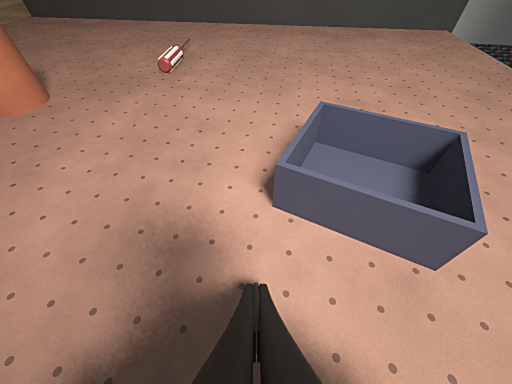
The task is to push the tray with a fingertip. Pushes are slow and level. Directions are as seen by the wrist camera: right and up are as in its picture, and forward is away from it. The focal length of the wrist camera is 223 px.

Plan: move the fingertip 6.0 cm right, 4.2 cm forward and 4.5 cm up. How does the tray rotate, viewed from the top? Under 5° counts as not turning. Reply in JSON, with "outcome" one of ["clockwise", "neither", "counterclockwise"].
{"outcome": "neither"}

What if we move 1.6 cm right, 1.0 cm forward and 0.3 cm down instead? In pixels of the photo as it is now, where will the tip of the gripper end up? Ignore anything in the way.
(288, 289)

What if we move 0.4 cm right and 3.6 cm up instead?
(264, 215)
